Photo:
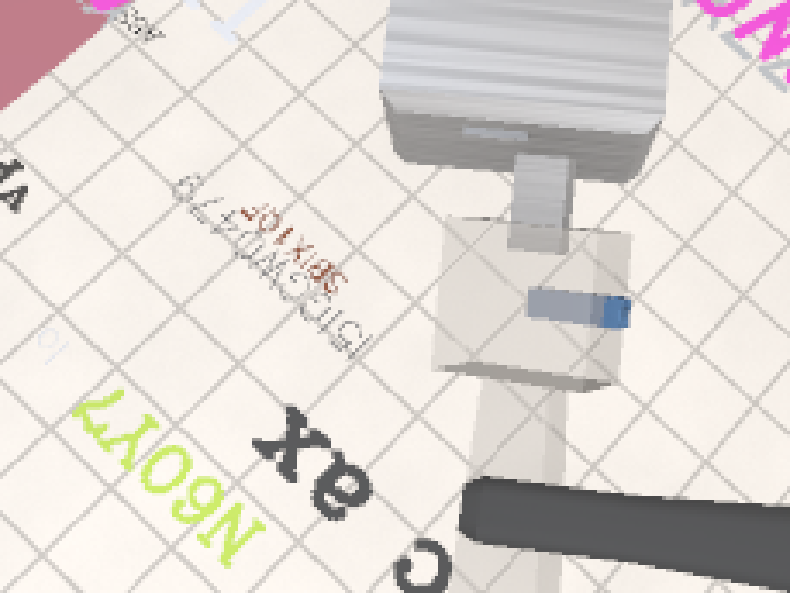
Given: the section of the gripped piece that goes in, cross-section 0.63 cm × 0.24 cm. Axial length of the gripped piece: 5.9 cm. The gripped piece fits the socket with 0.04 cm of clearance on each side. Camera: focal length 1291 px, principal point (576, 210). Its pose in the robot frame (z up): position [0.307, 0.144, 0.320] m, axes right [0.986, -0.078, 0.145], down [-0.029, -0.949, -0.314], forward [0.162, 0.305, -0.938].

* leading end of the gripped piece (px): (546, 156)
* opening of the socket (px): (495, 133)
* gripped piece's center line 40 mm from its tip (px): (512, 517)
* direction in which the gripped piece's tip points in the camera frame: [0.09, -1.00, -0.01]
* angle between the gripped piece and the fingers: 88 degrees
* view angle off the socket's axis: 73 degrees
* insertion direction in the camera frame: [0.08, -0.97, 0.25]
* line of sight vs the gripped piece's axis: 88 degrees
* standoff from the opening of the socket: 2 mm
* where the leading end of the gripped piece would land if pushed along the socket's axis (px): (547, 139)
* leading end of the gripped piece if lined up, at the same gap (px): (494, 150)
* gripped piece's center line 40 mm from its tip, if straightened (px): (514, 529)
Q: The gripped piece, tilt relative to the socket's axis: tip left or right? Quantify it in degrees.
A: 0 degrees
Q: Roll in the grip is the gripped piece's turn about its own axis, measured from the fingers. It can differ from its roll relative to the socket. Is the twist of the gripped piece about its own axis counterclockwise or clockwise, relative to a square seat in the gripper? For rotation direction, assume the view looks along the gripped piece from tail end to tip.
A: counterclockwise
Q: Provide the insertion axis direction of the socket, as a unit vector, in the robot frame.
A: [0.14, 0.99, 0.08]
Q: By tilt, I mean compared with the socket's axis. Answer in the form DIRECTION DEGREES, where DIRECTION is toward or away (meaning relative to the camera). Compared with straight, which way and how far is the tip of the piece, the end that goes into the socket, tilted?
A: toward 15
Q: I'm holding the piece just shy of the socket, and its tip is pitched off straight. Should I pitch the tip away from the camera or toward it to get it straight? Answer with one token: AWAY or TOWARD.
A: AWAY
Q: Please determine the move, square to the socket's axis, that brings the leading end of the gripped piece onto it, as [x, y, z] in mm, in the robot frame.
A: [-5.7, 0.8, -0.1]
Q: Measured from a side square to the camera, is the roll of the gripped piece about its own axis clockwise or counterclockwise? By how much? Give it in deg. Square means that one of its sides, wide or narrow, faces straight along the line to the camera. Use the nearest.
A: Hard to tell from this view: somewhere between 12 degrees counterclockwise and 40 degrees counterclockwise. I'd look again from closer, or from another side.
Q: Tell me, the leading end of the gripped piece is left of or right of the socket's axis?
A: right
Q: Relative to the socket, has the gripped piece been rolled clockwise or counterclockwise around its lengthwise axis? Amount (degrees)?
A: Hard to tell from this view: probably between 21 degrees counterclockwise and 49 degrees counterclockwise. A closer look or another angle would help.
